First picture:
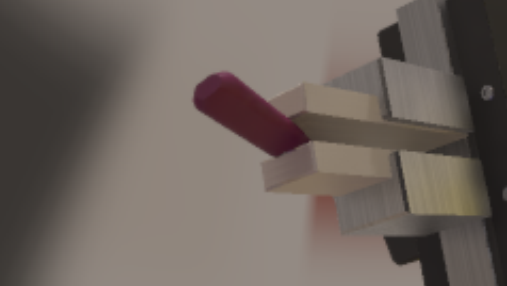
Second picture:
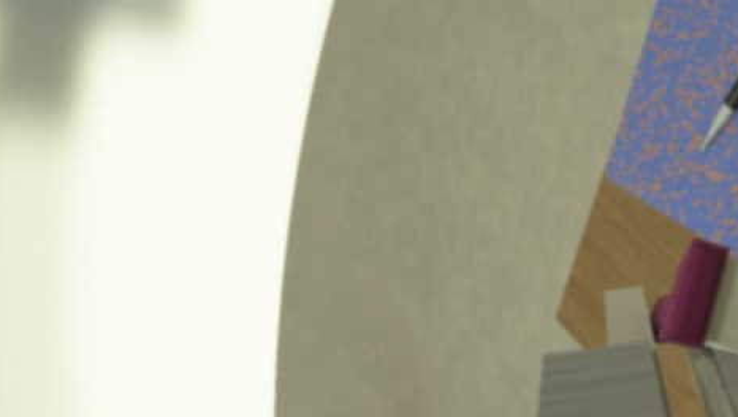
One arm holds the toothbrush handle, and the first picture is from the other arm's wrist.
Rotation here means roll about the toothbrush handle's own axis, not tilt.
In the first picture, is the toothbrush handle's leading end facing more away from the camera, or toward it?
toward
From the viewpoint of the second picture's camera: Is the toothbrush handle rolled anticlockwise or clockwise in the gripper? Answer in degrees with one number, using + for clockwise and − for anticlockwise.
25
